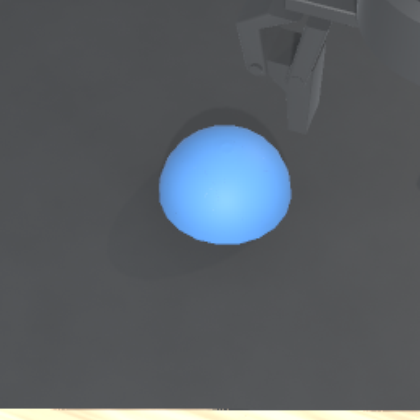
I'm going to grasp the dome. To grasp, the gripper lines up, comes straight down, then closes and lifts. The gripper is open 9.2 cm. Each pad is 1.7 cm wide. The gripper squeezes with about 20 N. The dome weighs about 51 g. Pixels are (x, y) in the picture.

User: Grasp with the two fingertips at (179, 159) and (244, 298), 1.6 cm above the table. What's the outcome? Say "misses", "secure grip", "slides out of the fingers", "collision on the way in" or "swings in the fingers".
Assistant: collision on the way in
